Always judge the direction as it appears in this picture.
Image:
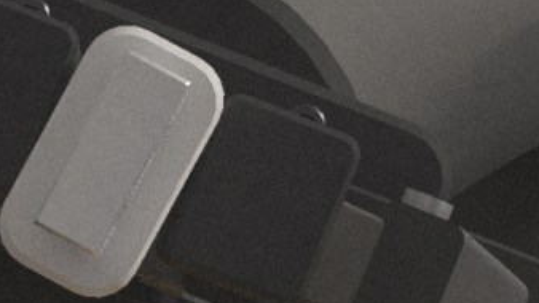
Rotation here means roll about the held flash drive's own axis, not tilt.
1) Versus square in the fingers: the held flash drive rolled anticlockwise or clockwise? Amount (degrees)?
7 degrees clockwise

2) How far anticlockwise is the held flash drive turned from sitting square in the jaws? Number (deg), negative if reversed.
-7
